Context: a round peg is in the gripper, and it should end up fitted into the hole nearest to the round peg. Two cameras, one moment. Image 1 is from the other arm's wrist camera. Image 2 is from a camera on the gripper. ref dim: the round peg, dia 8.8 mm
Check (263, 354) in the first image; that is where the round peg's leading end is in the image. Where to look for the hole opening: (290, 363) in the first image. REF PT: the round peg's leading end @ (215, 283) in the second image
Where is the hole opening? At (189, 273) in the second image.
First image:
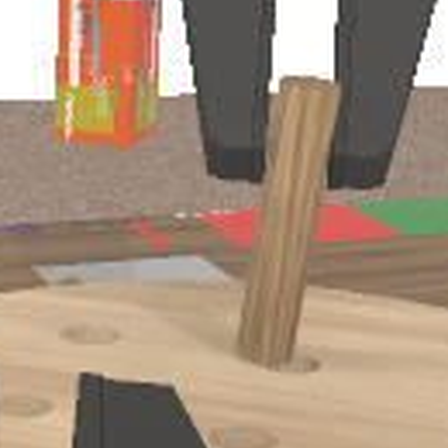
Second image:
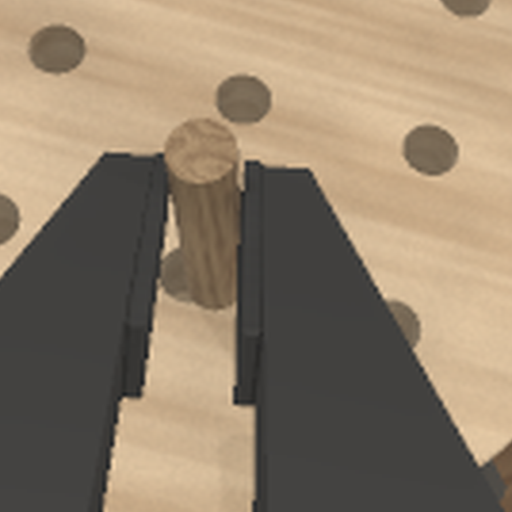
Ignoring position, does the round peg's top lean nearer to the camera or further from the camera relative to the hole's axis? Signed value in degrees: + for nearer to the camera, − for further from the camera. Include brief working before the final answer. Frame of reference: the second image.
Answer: If it were straight, the round peg would be seen about 20° from end-on
It's seen about 22° from end-on
Its top leans 22 - 20 = 2° further from the camera, so its lower end points nearer to the camera
Answer: -2

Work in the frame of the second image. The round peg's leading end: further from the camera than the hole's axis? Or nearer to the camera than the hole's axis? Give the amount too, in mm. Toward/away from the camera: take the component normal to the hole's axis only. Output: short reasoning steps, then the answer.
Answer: The second image: lower end at (215, 283), hole at (189, 273)
The first image: lower end at (263, 354), hole at (290, 363)
Let g be the gap along the axis, d the offset away from the second image's camera, and s the offset to the right in the second image
s ≈ 4.1 mm
In the second image it looks -1.2 mm out along the axis: 0.35 g + 0.94 d - 0.03 s = -1.2
In the first image it looks 1.0 mm out along the axis: 0.94 g - 0.34 d - 0.01 s = 1.0
Solving: g = 0.6 mm, d = -1.4 mm
Answer: 1.4 mm nearer

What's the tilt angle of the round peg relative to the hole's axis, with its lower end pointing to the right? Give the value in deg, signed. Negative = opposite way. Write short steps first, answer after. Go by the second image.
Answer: Lower end at (215, 283)
30 mm back along its center line: (206, 195)
If it were straight, that would be at (225, 202)
The difference has a component of 20.1 px to the left
At about 7.78 px/mm, that's 20.1 / 7.78 = 2.6 mm
Its top leans asin(2.6 / 30) = 5° that way, so its lower end points to the right
Answer: 5
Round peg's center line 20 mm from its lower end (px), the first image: (285, 230)
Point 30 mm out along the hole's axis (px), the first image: (306, 168)
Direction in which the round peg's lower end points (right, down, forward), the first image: [-0.13, 0.90, 0.41]
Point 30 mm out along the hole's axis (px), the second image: (194, 192)
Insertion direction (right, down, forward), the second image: [-0.11, 0.41, 0.90]
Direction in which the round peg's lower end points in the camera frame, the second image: [-0.02, 0.44, 0.90]
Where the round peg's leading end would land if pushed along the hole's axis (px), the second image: (215, 284)
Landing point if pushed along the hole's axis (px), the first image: (263, 358)

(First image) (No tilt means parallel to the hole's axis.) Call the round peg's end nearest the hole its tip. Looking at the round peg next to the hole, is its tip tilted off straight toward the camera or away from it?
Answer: Its tip is tilted off away from the camera.

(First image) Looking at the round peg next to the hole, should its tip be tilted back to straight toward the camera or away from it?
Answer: Its tip should be tilted back toward the camera.
